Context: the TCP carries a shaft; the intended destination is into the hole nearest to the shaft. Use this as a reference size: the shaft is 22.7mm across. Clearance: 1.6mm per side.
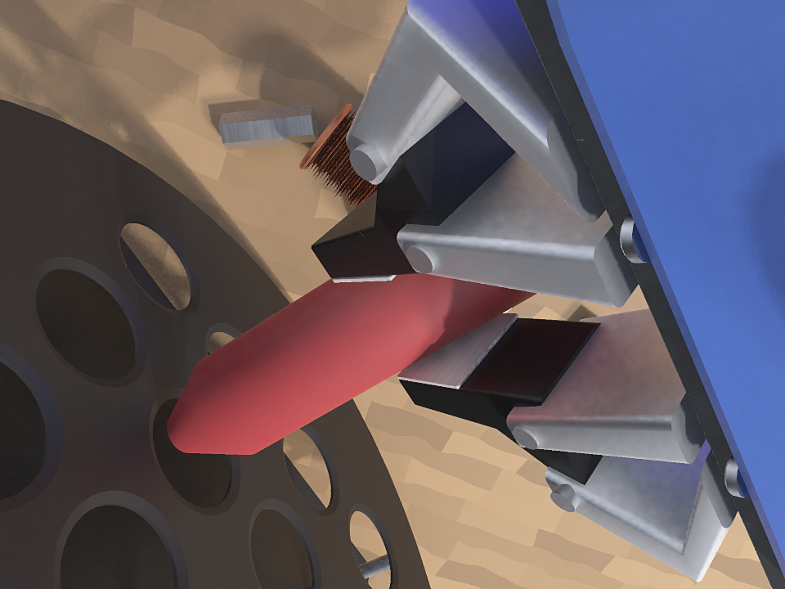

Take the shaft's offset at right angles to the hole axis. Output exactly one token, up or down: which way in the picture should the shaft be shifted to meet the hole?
down
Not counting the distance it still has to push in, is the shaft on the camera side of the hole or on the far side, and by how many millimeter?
On the camera side, 5.1 mm.
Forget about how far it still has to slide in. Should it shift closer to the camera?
No
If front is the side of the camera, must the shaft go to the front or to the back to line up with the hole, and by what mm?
To the back, 5.1 mm.
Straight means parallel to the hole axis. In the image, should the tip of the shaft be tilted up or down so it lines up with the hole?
up
